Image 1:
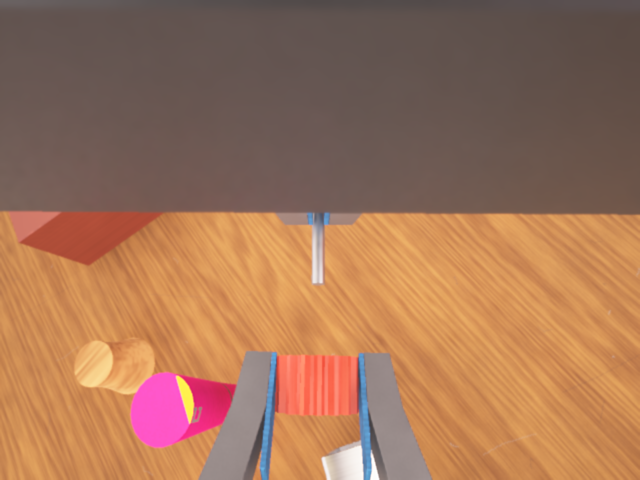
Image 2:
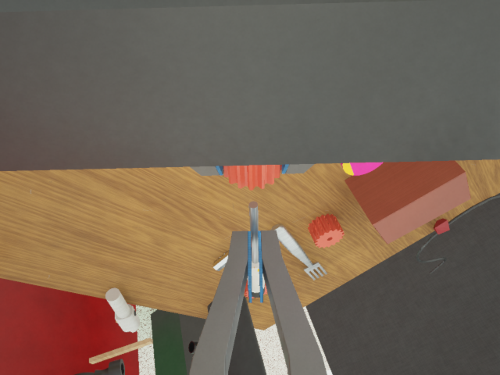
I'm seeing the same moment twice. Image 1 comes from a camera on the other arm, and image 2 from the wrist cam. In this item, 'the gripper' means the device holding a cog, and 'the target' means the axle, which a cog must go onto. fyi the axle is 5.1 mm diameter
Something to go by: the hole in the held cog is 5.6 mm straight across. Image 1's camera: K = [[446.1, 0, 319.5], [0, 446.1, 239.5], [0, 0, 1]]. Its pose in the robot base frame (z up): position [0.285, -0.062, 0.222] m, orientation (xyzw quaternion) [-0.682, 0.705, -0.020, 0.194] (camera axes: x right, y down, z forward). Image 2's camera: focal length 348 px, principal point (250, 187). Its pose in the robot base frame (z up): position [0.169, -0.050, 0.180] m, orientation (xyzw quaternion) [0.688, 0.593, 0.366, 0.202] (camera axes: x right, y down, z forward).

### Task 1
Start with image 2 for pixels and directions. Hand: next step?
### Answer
Move the cog 2 mm closer to the camera. Then slide it straight on.
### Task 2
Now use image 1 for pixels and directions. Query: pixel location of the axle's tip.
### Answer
(318, 284)
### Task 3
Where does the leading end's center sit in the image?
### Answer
(317, 356)
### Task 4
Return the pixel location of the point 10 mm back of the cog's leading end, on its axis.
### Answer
(317, 385)
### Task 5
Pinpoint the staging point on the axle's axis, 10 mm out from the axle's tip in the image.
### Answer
(318, 310)
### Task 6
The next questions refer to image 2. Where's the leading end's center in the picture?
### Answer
(252, 168)
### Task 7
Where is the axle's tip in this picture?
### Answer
(253, 204)
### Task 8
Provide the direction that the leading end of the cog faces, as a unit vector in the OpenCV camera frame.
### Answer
[0.02, 0.68, 0.74]
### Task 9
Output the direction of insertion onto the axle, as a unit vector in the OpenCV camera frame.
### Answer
[0.03, 0.67, 0.74]
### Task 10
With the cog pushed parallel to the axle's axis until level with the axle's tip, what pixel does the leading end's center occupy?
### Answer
(253, 202)
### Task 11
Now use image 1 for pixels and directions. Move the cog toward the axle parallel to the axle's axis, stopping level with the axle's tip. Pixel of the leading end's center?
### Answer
(318, 284)
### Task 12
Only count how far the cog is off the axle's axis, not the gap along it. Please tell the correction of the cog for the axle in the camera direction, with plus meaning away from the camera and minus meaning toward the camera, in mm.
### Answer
-2 mm
